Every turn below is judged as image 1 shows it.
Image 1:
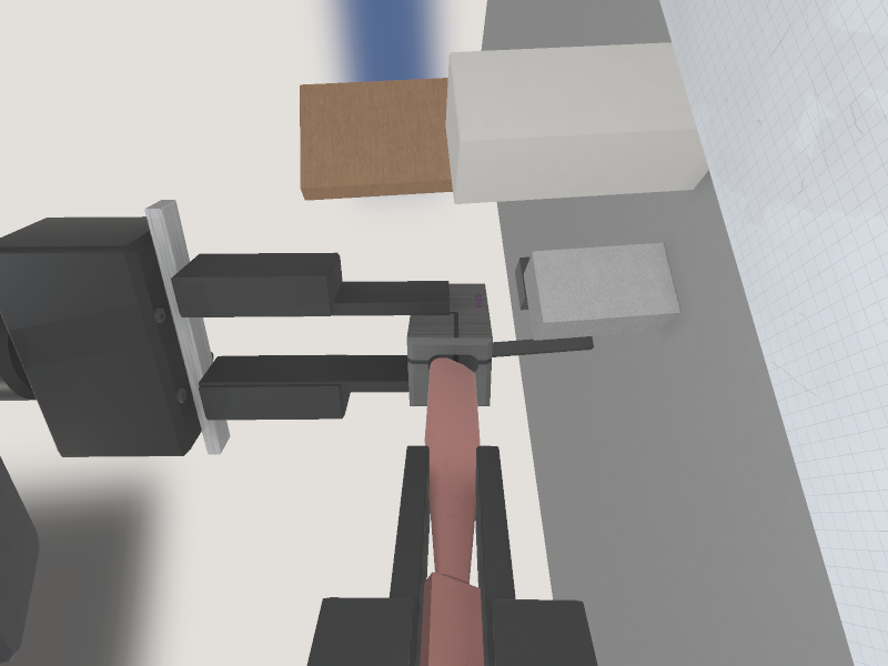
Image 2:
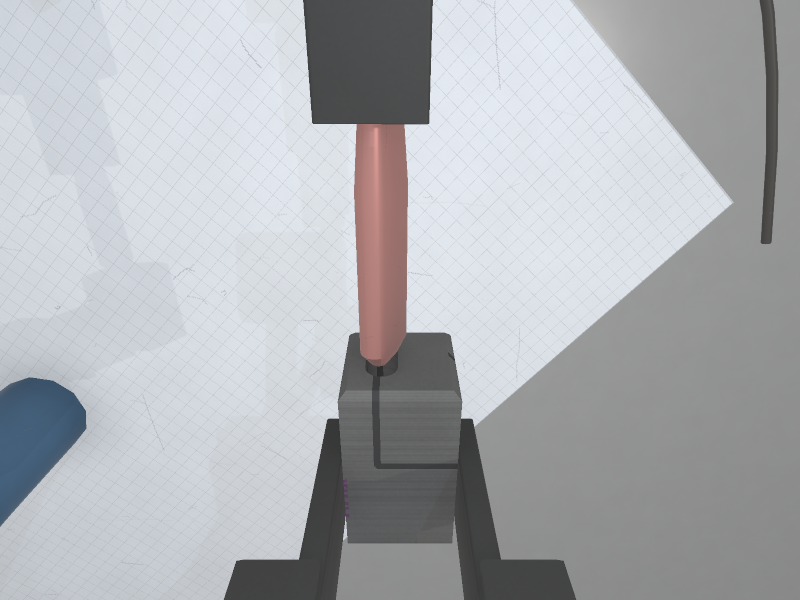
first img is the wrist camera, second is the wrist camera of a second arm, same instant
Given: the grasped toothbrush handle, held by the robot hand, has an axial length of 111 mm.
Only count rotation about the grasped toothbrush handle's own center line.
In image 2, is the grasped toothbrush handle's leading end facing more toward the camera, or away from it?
away

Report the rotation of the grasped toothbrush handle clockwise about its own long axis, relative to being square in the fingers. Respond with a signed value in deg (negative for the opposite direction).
26
